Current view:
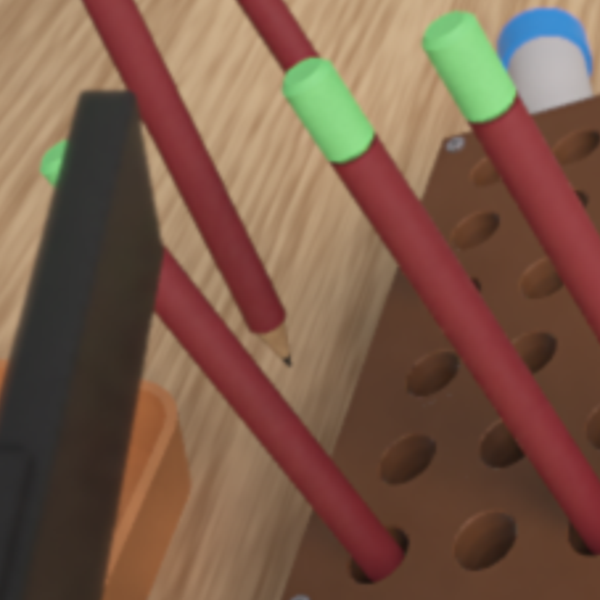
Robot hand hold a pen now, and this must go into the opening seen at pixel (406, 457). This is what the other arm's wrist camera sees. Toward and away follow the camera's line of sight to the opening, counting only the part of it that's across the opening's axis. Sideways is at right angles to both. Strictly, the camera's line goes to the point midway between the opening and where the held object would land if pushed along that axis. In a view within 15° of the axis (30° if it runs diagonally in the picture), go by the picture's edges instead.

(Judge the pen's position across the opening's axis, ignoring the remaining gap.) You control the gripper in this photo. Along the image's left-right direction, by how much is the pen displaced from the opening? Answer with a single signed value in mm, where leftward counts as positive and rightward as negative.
+6.9 mm
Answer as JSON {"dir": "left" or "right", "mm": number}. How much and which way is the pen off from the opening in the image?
{"dir": "left", "mm": 6.9}
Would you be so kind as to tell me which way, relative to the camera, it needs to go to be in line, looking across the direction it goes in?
Toward the camera
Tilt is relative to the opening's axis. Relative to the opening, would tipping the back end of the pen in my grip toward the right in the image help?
No
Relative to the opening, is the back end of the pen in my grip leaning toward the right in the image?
Yes
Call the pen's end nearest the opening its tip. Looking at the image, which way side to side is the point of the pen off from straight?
Left
